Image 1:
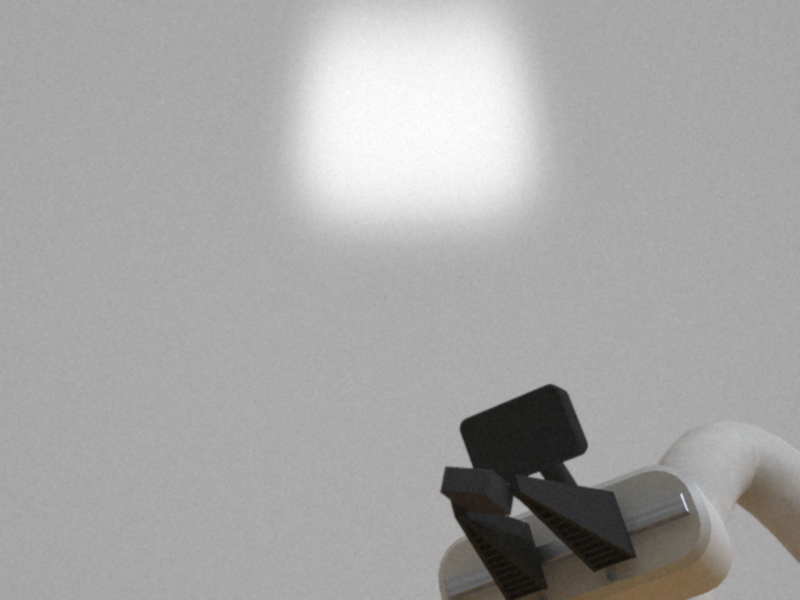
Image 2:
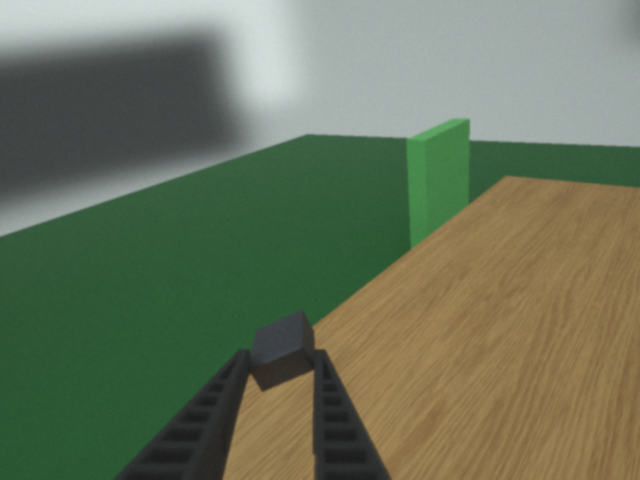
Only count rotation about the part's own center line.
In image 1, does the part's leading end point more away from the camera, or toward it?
toward
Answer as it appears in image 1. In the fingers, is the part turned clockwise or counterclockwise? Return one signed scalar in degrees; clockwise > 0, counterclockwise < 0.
25.2
